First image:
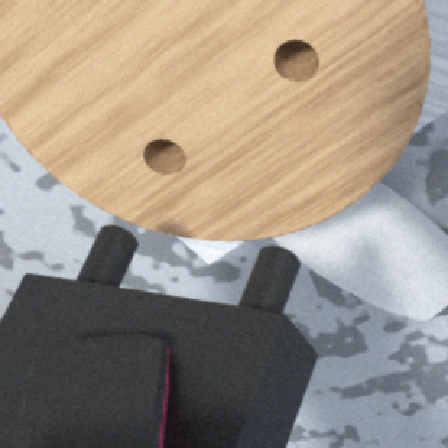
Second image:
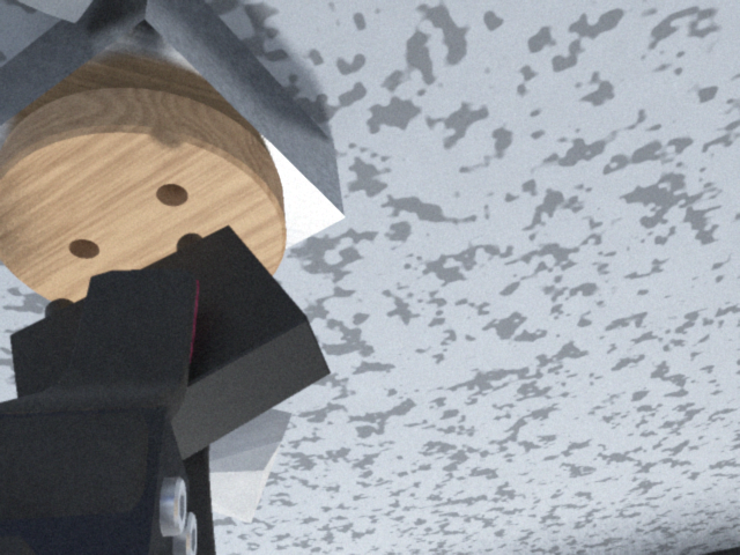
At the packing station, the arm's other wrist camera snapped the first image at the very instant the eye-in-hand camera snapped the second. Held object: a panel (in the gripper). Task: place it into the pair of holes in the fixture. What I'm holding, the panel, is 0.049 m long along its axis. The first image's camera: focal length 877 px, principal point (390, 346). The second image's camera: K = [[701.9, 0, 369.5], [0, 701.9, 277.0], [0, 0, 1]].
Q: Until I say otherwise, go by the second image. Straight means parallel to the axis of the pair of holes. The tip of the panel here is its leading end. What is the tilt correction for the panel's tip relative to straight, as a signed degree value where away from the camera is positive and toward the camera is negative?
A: -27°
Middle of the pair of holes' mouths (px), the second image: (126, 223)
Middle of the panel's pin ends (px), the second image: (126, 277)
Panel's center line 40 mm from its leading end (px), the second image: (177, 387)
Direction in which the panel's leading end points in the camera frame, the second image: [-0.46, -0.41, 0.78]
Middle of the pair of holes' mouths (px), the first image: (228, 111)
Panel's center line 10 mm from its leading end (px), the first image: (171, 305)

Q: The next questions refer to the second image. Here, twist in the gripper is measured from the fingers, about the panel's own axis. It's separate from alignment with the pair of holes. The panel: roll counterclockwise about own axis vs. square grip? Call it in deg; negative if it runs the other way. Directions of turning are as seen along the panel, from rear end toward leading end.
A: 11
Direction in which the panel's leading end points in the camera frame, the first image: [0.29, -0.89, 0.35]

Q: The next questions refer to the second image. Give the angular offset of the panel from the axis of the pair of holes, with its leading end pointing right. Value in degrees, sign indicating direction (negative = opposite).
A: -13
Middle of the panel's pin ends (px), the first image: (198, 243)

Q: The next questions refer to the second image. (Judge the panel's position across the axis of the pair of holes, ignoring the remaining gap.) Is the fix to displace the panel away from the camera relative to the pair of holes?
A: Yes

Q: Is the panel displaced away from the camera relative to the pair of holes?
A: No
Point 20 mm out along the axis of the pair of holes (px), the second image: (117, 293)
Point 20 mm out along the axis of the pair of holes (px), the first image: (216, 189)
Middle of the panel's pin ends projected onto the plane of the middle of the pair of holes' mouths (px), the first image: (212, 153)

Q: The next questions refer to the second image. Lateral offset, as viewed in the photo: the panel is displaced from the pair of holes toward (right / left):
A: Right

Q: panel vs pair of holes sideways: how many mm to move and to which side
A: 1.3 mm, left

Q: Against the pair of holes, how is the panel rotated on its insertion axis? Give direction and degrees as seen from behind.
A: Clockwise 21°

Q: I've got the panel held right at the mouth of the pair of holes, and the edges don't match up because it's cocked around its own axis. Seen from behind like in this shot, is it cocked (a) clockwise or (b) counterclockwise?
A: a
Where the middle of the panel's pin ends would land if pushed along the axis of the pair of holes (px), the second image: (136, 197)

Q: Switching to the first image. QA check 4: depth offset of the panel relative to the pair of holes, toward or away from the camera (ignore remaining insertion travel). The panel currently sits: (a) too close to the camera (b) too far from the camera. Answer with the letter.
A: b

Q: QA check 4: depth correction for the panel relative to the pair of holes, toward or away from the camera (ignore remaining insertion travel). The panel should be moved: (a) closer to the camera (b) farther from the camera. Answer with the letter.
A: a

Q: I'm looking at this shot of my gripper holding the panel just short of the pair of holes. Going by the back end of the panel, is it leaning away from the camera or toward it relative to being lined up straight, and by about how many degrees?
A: Away from the camera, 27°

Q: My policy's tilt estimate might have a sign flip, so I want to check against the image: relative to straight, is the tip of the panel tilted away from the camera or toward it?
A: The tip is tilted toward the camera.
